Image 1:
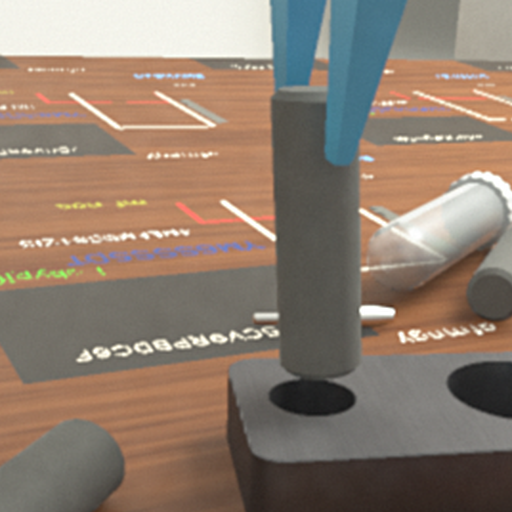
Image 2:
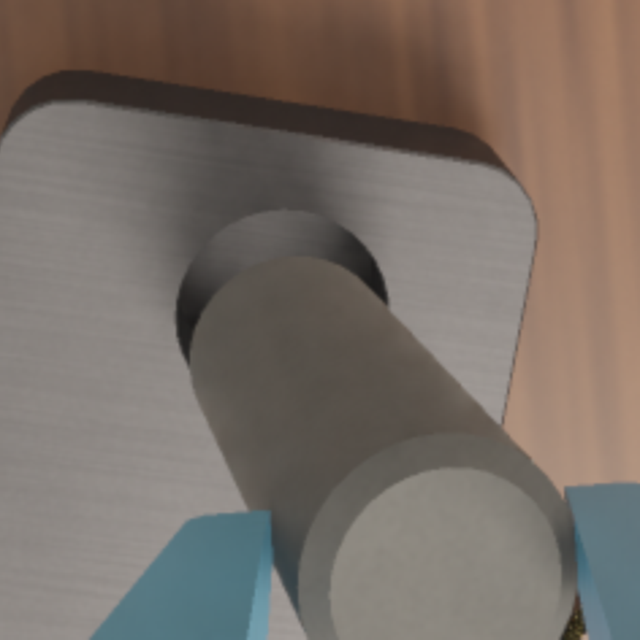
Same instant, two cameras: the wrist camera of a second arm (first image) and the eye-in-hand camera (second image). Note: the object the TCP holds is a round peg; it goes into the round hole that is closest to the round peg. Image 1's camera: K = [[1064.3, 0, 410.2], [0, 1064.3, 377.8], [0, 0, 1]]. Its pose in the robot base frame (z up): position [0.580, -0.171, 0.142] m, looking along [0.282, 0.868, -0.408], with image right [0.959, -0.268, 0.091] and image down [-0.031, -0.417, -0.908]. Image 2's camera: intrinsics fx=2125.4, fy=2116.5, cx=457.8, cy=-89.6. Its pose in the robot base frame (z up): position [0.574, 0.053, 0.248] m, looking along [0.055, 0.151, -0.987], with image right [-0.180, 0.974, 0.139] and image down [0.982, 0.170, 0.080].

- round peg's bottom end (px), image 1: (320, 368)
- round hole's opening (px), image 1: (312, 396)
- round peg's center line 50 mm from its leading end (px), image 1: (316, 176)
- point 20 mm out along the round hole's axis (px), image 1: (316, 326)
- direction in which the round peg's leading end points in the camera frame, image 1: [-0.01, 0.94, 0.34]
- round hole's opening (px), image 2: (283, 314)
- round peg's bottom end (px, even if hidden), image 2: (288, 352)
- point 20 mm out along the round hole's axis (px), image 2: (294, 368)
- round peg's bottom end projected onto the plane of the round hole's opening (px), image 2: (284, 332)
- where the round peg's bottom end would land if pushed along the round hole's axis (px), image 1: (319, 395)
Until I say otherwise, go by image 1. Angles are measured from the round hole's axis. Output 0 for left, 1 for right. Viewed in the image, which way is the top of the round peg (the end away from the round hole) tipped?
0
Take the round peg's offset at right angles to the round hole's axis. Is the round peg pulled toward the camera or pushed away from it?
pushed
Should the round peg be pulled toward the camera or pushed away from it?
pulled
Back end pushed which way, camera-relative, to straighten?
Toward the camera.
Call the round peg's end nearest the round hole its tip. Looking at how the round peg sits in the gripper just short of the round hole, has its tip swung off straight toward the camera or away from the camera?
Its tip has swung 4.5° toward the camera.
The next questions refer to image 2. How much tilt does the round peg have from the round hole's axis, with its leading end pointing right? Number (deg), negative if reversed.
-6.3
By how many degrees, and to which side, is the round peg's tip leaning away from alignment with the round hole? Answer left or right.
6.3 degrees, left
